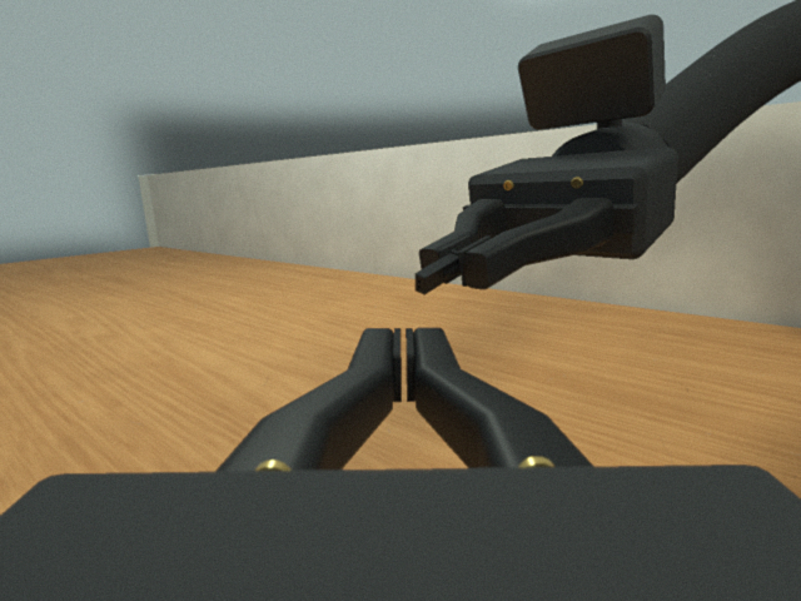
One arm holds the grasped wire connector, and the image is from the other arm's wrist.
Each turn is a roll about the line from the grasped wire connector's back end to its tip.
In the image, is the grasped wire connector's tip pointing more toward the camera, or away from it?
toward
